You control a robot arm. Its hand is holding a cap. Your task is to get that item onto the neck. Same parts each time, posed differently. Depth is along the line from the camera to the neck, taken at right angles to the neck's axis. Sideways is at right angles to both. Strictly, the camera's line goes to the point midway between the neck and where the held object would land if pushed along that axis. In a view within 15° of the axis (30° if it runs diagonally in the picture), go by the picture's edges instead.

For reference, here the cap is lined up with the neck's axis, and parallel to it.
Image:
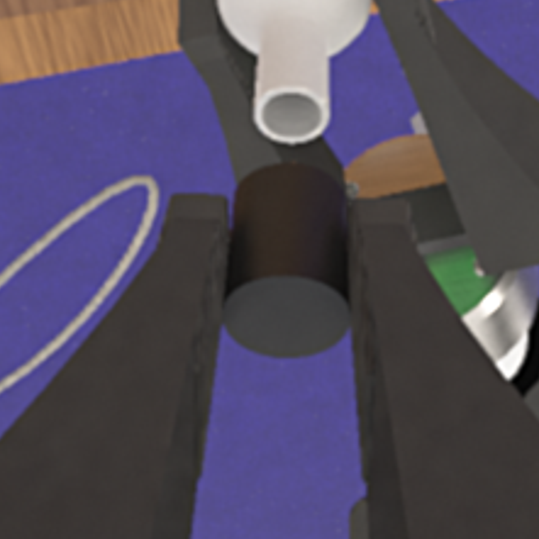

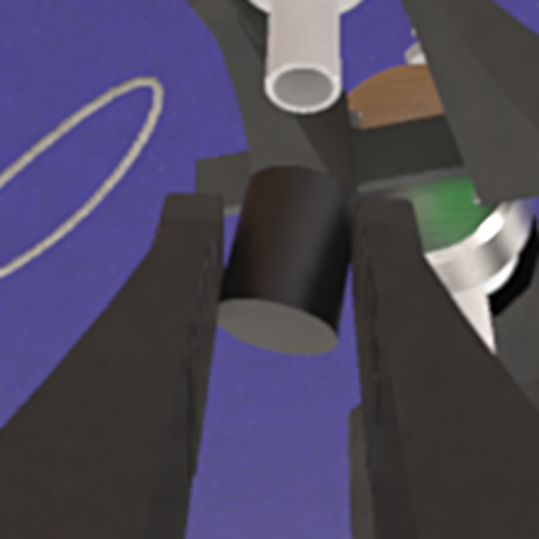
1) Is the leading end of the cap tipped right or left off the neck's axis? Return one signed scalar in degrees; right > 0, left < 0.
11
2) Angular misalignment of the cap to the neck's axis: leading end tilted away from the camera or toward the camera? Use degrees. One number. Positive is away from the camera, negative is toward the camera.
-7
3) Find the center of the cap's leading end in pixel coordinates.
[303, 195]

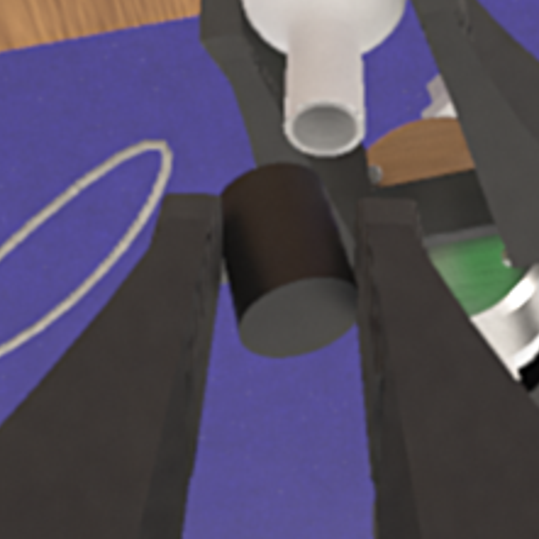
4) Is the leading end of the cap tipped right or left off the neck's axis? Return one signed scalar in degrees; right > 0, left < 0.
-15
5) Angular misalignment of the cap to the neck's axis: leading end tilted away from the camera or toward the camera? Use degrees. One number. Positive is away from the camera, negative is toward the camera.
0
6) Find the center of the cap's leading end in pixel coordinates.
[269, 200]

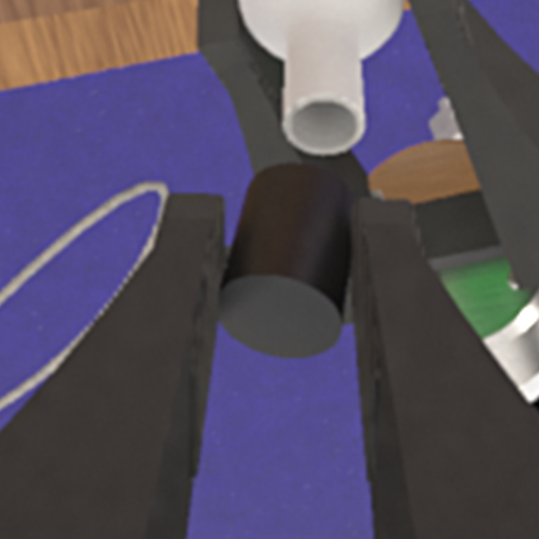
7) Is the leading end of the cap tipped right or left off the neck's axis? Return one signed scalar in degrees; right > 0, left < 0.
9
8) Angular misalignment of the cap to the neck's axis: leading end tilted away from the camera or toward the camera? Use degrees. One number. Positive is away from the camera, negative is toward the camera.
0
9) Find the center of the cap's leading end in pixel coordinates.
[301, 202]

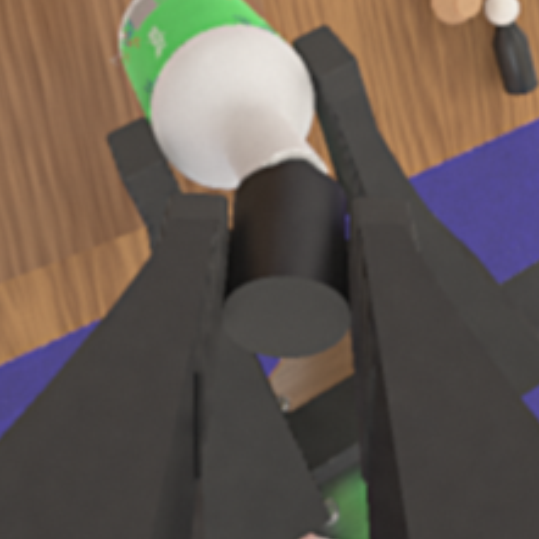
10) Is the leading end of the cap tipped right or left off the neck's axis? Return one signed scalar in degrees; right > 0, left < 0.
27
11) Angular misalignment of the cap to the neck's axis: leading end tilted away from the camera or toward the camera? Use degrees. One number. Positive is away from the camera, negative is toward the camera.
-9
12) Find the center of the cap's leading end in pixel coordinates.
[289, 202]

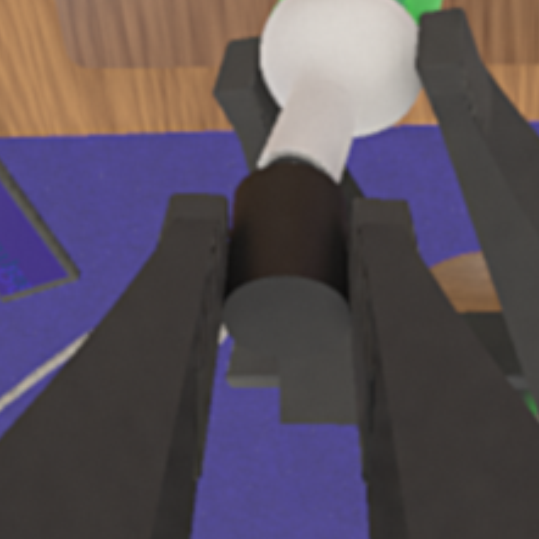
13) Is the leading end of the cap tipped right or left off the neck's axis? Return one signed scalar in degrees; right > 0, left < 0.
-15
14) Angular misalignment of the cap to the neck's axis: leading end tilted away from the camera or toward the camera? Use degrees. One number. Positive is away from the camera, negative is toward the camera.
-2
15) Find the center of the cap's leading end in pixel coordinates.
[289, 202]

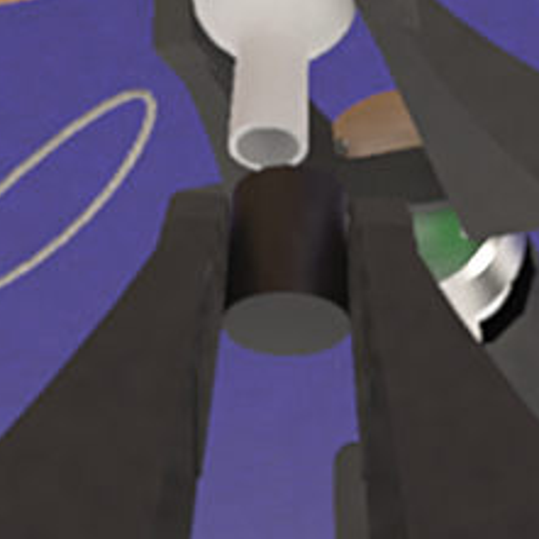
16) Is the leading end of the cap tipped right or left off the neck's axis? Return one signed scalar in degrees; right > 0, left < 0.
0
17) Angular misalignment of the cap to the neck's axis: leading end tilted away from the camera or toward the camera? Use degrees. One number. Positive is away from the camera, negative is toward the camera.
0
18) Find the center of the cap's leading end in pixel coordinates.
[289, 197]

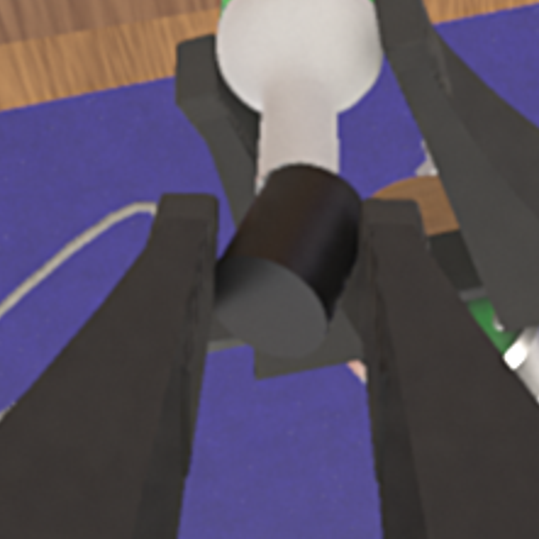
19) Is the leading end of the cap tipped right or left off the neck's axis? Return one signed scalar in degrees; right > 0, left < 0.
20
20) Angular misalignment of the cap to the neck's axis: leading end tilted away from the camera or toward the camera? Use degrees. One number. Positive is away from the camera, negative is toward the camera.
6
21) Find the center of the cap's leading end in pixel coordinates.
[315, 208]
